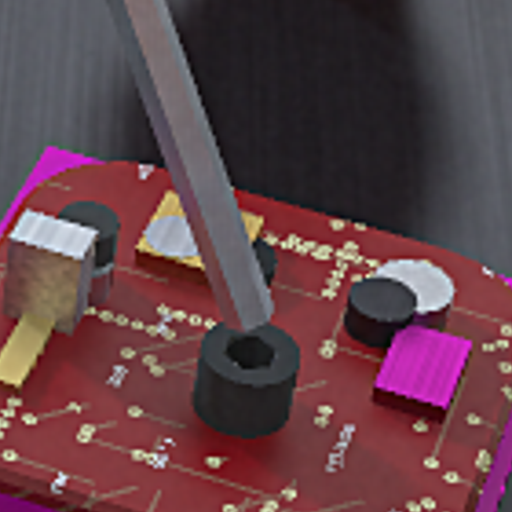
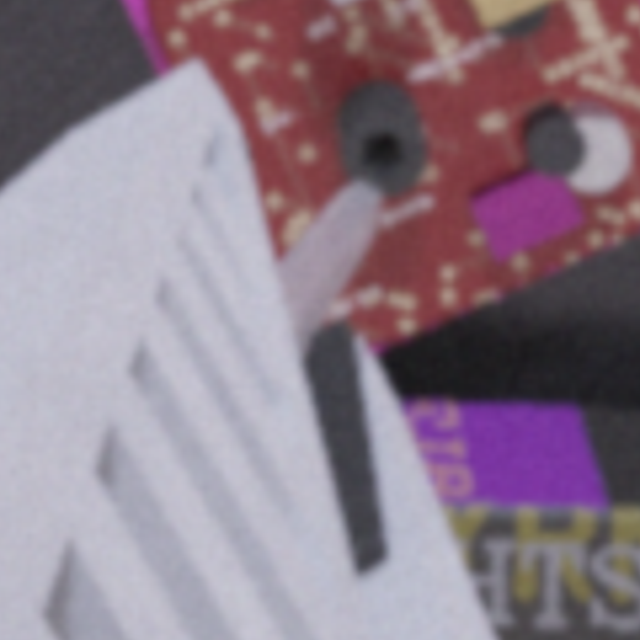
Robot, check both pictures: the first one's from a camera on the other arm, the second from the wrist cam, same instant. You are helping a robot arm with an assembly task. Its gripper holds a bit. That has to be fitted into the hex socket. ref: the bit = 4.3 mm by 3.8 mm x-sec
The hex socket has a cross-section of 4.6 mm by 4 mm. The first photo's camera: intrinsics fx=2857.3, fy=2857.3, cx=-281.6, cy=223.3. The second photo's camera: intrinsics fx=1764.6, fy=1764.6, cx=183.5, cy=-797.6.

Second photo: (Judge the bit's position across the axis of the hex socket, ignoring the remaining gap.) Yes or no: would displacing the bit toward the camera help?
Yes

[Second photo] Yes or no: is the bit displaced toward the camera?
No

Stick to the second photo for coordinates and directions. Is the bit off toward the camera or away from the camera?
away from the camera

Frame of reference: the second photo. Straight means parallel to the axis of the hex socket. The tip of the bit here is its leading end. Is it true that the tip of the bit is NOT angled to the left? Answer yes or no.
yes

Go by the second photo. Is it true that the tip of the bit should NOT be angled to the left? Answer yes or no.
no

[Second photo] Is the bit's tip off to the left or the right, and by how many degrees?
The right, 5.0°

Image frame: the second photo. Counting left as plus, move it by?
-3 mm

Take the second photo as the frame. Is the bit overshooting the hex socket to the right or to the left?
left

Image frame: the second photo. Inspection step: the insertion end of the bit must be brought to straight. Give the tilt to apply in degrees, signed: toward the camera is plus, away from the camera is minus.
25.4°

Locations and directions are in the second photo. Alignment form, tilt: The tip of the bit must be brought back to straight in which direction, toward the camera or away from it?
The tip must be brought back 25.4° toward the camera.

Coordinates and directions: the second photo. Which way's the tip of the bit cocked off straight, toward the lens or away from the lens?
Away
